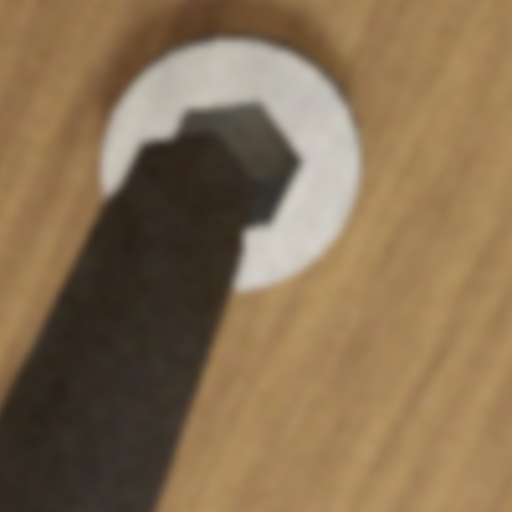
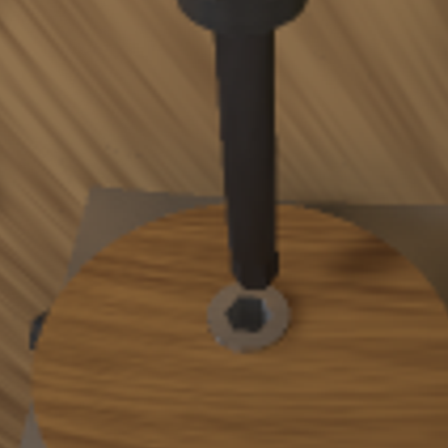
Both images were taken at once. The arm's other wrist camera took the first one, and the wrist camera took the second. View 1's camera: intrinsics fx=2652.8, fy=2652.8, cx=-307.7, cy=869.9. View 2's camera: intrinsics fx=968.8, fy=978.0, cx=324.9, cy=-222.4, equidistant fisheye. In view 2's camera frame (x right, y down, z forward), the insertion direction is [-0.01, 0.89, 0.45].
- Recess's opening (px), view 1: x=228, y=168
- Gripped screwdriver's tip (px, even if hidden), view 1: x=187, y=195
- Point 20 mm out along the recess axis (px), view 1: x=191, y=266
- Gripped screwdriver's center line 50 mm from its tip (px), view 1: x=59, y=500
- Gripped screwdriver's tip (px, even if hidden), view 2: x=254, y=274
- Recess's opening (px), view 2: x=248, y=314
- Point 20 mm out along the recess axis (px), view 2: x=243, y=264
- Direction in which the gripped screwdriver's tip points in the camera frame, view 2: [-0.02, 0.89, 0.45]
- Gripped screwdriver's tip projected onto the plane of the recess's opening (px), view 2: x=257, y=307
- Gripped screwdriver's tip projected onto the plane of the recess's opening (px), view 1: x=213, y=134
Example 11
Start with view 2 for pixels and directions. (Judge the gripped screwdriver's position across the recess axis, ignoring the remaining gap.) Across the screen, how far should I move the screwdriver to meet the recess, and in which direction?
2.1 mm to the left
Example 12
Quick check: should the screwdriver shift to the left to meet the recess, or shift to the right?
It should shift to the left.
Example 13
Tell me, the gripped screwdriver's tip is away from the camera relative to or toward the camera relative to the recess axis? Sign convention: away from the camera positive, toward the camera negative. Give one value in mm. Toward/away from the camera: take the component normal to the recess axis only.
1.7
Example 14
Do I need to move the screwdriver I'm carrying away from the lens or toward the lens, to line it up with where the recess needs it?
I need to move it toward the lens.
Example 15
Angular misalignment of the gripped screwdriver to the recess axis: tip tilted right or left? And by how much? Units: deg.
Left, 1°
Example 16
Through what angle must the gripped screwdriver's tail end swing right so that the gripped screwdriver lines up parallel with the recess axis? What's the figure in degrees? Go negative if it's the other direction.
-1
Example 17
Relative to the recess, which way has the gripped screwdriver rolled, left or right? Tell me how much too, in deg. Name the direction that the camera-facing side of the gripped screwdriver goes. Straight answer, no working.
Right, 3°
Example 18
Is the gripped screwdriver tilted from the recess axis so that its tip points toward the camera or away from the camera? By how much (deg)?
0°
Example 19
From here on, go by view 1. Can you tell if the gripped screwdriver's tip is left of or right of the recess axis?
Left
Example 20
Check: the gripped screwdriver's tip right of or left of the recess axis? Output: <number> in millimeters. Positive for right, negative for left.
-1.9
